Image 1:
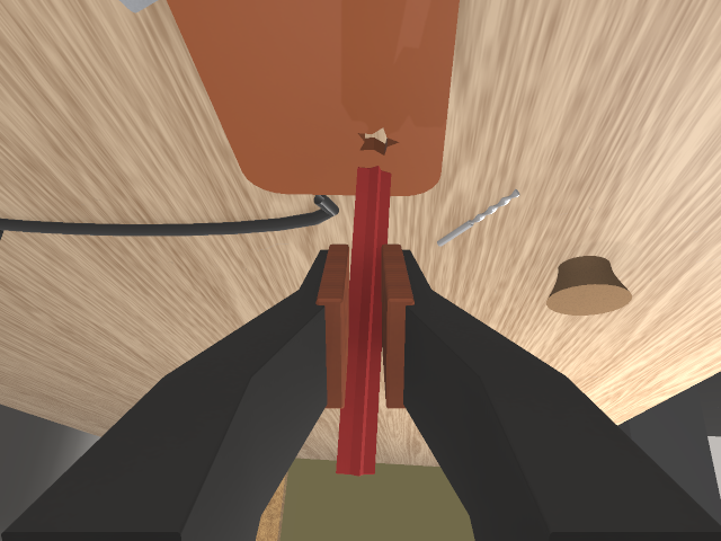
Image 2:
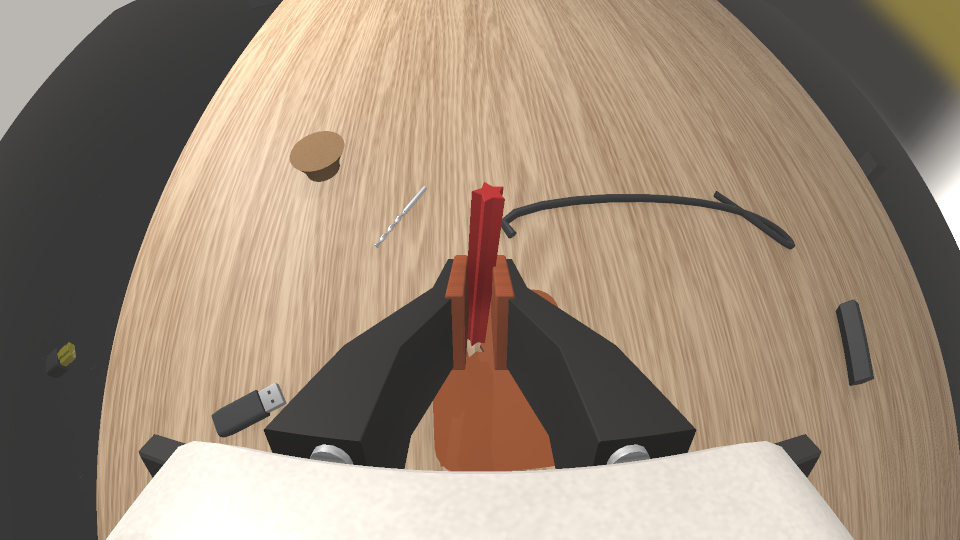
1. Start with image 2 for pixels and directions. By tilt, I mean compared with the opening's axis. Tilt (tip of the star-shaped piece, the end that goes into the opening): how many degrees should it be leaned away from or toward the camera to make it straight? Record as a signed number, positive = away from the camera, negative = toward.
12.8°
